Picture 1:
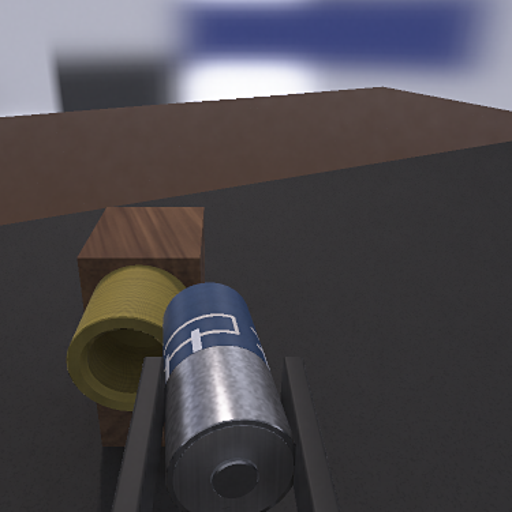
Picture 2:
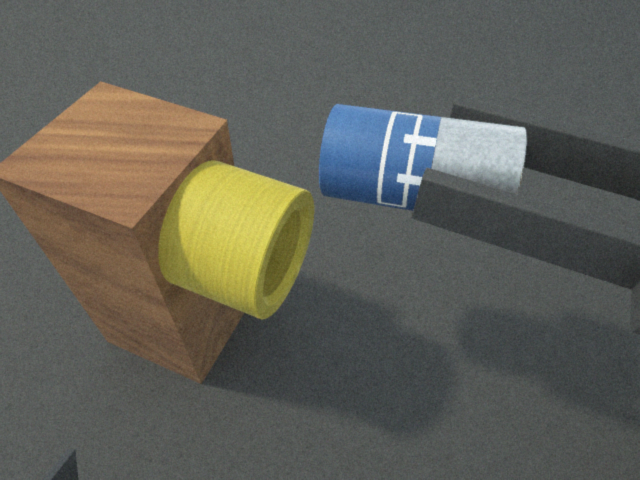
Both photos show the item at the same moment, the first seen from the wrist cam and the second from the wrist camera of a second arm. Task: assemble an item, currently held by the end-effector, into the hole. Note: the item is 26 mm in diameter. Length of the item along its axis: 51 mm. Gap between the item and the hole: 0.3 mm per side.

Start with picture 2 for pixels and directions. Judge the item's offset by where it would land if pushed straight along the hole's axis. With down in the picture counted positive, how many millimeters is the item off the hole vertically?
-32.2 mm
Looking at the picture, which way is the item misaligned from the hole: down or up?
Up
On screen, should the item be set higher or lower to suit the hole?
lower
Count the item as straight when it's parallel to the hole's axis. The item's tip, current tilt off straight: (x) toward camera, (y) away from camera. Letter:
x
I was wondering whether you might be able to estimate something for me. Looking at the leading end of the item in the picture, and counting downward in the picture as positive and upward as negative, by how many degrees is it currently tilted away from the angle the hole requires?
+9°
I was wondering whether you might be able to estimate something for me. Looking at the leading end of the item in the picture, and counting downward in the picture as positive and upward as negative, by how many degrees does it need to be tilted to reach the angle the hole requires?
-9°
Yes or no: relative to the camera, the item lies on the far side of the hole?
Yes
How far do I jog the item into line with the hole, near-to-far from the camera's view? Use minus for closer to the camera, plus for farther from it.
-1.3 mm
